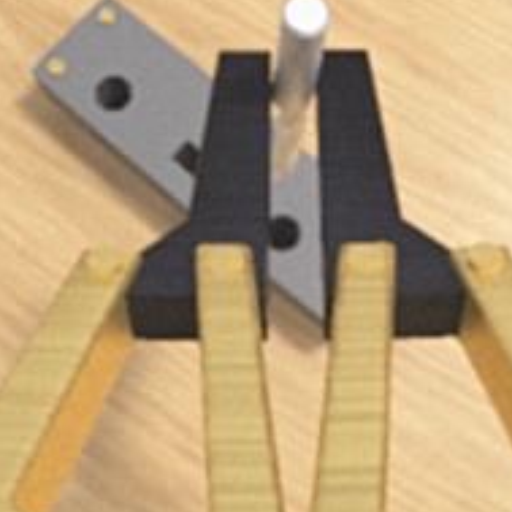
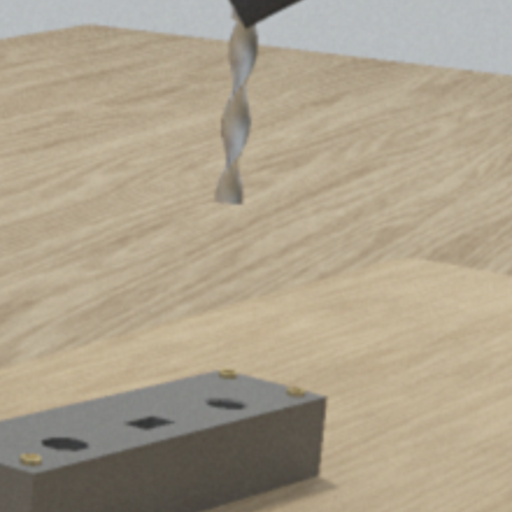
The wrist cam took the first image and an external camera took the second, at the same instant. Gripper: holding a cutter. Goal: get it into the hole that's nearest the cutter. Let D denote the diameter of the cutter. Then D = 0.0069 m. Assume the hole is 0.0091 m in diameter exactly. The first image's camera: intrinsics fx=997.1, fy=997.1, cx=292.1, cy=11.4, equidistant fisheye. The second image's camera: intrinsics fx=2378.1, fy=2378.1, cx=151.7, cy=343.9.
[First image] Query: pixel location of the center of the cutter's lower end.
(279, 164)
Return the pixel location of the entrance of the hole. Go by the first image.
(281, 233)
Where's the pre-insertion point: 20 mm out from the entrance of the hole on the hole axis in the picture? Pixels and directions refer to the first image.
(280, 214)
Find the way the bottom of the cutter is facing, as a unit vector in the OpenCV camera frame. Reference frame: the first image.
[-0.06, 0.42, 0.90]
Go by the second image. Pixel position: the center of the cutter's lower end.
(228, 203)
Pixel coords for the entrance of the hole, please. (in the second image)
(226, 403)
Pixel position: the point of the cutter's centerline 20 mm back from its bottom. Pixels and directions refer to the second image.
(236, 115)
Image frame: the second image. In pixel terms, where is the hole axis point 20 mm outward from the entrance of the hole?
(234, 319)
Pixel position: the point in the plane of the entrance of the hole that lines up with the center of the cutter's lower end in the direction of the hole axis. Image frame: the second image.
(209, 401)
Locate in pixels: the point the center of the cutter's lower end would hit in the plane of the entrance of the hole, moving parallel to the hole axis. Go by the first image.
(282, 217)
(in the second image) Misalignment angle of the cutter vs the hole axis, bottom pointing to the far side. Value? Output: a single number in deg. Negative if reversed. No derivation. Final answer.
-4
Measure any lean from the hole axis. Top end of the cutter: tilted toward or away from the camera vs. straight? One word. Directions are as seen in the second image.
away
